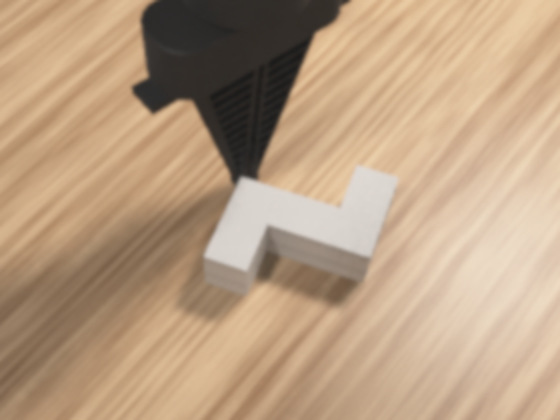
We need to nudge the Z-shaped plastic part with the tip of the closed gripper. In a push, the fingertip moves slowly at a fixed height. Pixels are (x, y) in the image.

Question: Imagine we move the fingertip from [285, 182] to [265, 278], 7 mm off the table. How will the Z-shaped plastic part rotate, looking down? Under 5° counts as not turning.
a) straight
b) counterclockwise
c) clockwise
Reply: b

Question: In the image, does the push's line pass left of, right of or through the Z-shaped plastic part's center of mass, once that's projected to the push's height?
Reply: Left of it

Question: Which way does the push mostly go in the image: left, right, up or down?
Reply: down
